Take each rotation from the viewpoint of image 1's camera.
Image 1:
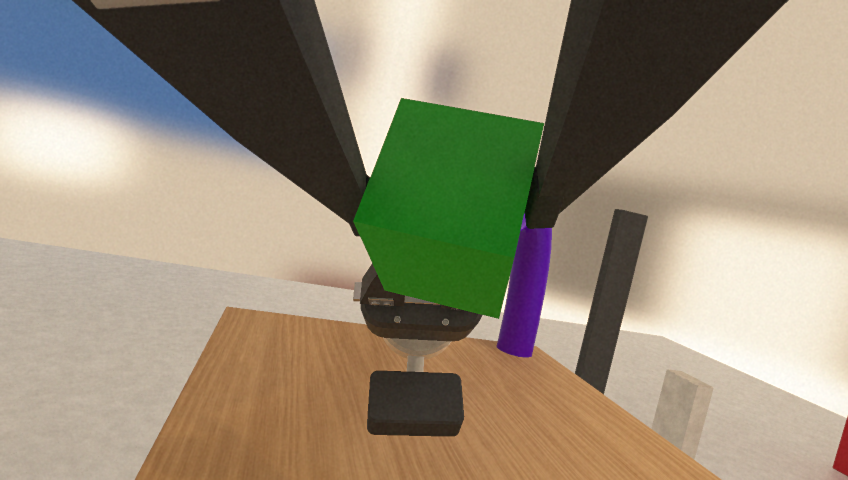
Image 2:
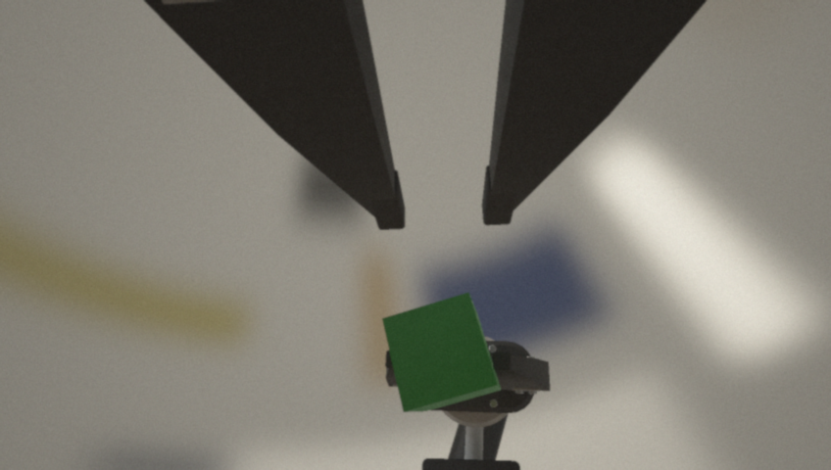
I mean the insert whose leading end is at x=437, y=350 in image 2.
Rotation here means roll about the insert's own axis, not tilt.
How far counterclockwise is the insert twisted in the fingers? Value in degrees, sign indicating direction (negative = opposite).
-17
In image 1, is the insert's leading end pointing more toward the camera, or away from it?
away
